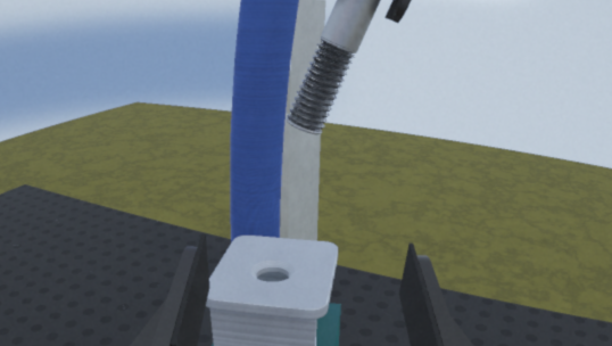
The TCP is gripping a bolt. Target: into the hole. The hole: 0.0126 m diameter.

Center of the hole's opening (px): [272, 270]
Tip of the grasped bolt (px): [303, 126]
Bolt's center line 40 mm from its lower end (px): [357, 3]
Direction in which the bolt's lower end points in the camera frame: [-0.40, 0.85, 0.35]
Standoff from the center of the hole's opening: 0.0583 m
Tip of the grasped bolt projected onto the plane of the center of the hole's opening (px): [300, 293]
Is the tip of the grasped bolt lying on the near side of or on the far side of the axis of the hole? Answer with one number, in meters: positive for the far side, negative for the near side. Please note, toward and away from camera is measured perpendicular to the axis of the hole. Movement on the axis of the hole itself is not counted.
-0.0159
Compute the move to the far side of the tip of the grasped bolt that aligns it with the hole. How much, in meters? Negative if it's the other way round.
0.0159
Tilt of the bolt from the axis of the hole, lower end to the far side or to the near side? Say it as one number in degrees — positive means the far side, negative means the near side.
3
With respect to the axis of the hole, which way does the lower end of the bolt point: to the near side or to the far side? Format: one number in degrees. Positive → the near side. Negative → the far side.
-3
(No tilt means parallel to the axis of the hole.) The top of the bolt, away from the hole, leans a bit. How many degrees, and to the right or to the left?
21° to the right
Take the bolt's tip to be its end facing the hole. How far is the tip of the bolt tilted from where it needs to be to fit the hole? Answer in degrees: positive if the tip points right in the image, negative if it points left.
-21°
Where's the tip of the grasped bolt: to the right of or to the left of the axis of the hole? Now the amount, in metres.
Right, 0.0098 m
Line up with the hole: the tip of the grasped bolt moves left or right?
Left
